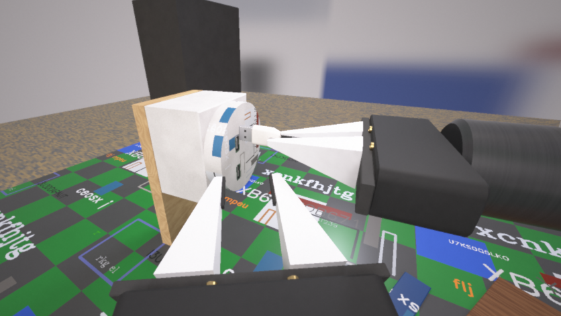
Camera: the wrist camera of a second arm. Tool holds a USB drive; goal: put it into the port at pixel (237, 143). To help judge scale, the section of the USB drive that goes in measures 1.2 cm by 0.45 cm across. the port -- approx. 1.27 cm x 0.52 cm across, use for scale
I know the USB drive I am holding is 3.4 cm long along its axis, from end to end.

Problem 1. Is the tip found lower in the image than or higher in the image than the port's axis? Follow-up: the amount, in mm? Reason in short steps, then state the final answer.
Tip at [239, 132], port at [237, 143]
Gap along the axis ≈ 0.5 mm
Pushed straight in, it lands at [239, 132]
Its miss has a component of 11.7 px up in the image
Scale that way ≈ 1.21 px/mm
Offset = 11.7 / 1.21 = 9.7 mm
Final answer: Higher, 9.7 mm

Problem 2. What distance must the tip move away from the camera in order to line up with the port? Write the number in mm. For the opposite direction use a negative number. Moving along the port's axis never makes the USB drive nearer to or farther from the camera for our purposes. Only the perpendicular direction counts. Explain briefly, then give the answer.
Tip at [239, 132], port at [237, 143]
Gap along the axis ≈ 0.5 mm
Pushed straight in, it lands at [239, 132]
Its miss has a component of 0.5 px away from the camera
Scale that way ≈ 0.53 px/mm
Offset = 0.5 / 0.53 = 0.9 mm
Final answer: -0.9

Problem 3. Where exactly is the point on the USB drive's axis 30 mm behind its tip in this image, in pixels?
[274, 137]

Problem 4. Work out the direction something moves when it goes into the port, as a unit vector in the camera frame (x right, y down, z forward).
[-0.92, -0.15, 0.37]

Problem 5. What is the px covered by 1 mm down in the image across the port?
1.2

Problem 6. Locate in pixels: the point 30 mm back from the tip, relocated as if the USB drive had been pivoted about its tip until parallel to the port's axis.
[274, 136]
